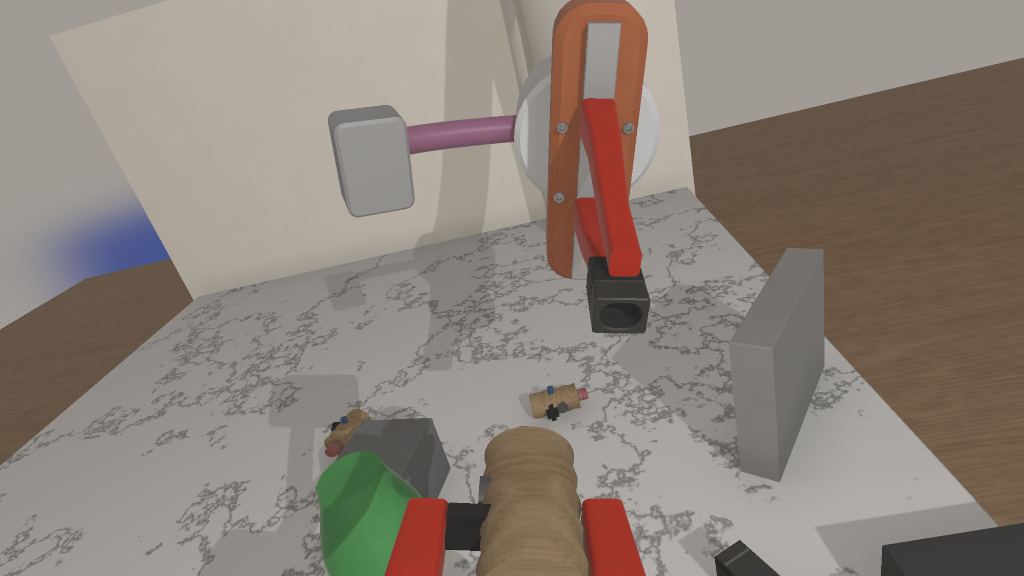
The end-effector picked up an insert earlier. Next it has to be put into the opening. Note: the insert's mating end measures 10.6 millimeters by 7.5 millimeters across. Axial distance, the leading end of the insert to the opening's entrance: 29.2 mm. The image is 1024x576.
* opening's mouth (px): (620, 316)
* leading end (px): (528, 437)
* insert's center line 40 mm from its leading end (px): (532, 565)
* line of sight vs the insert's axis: 39°
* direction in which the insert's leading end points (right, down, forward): [0.00, -0.41, 0.91]
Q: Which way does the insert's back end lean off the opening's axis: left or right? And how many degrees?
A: right, 3°
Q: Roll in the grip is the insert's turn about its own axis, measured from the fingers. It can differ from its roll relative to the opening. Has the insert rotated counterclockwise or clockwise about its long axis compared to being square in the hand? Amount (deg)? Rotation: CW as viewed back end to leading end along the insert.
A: clockwise, 3°
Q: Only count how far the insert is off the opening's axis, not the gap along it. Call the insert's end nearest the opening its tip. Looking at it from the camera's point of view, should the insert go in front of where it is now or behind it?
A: front
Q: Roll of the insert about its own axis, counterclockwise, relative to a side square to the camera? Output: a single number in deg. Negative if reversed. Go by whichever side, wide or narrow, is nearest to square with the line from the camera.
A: -5
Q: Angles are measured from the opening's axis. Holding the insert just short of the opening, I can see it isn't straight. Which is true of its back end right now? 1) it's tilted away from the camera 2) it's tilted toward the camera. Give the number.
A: 2
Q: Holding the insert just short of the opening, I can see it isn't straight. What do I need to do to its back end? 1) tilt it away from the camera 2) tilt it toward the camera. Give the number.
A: 1
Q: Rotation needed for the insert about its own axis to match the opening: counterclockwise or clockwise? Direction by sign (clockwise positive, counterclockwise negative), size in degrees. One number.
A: -3
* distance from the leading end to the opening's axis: 32.3 mm
